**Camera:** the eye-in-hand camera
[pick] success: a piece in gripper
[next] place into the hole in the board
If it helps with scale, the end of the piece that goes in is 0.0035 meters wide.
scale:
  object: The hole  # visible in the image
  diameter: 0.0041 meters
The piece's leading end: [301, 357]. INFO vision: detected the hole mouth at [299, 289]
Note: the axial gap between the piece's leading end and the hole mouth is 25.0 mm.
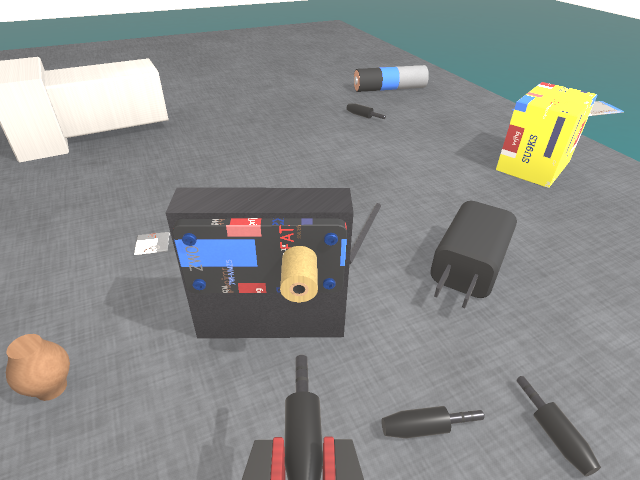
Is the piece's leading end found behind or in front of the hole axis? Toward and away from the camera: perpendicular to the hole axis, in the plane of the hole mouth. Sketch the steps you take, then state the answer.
Tip at [301, 357], hole at [299, 289]
Gap along the axis ≈ 25.0 mm
Pushed straight in, it lands at [302, 294]
Its miss has a component of 4.9 px away from the viewer
Scale that way ≈ 2.13 px/mm
Offset = 4.9 / 2.13 = 2.3 mm
Answer: behind

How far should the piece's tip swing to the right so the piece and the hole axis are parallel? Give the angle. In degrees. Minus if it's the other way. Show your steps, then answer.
Tip at [301, 357]
30 mm back along its center line: [303, 463]
If it were straight, that would be at [300, 463]
The difference has a component of 3.6 px to the right
At about 4.27 px/mm, that's 3.6 / 4.27 = 0.8 mm
Its tail end leans asin(0.8 / 30) = 2° that way, so its tip points to the left
Answer: 2

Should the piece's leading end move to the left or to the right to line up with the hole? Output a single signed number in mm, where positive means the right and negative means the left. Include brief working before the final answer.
Tip at [301, 357], hole at [299, 289]
Gap along the axis ≈ 25.0 mm
Pushed straight in, it lands at [302, 294]
Its miss has a component of 3.1 px to the right
Scale that way ≈ 3.02 px/mm
Offset = 3.1 / 3.02 = 1.0 mm
Answer: -1.0

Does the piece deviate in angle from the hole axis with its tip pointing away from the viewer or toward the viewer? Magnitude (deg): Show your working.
If it were straight, the piece would be seen about 54° from end-on
It's seen about 54° from end-on
Its tail end leans 54 - 54 = 0°
Answer: 0°

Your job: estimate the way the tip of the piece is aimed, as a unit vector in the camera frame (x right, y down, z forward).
[-0.05, -0.62, 0.78]

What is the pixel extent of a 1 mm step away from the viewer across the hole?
2.1

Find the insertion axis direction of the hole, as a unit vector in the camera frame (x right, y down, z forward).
[-0.02, -0.63, 0.78]

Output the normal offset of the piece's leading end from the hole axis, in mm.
2.5 mm
